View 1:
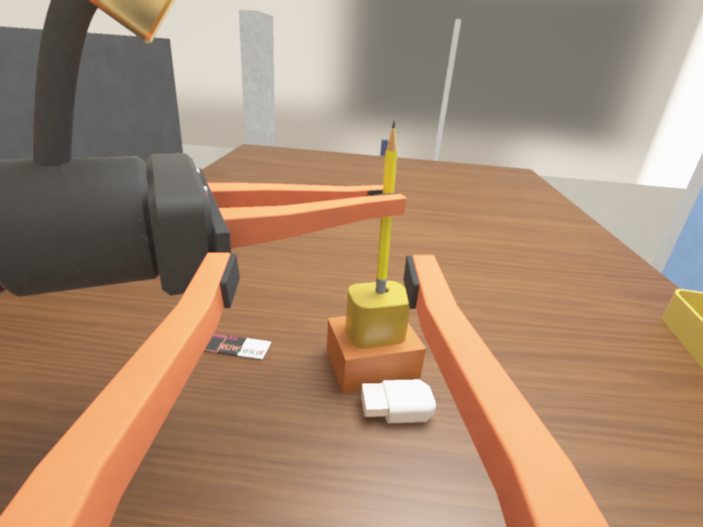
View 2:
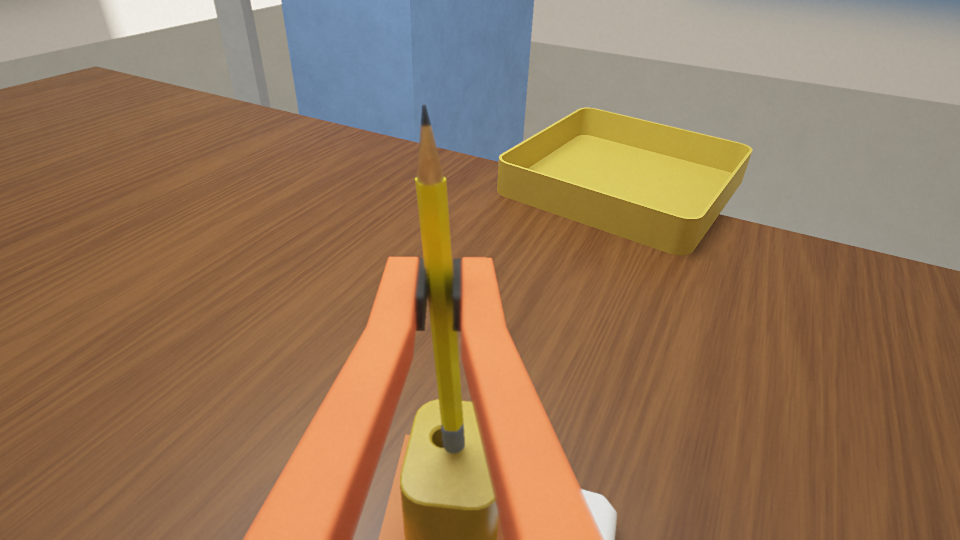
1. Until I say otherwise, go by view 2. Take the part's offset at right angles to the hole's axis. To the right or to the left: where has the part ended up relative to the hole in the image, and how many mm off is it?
To the right, 4 mm

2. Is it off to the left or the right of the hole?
right

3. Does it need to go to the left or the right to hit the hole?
left

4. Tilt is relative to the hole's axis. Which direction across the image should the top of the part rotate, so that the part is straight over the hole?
Right

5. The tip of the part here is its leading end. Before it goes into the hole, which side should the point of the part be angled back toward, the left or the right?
It should be angled back toward the left.

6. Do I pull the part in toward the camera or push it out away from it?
Push it out away from the camera, 4 mm.

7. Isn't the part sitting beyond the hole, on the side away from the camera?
No
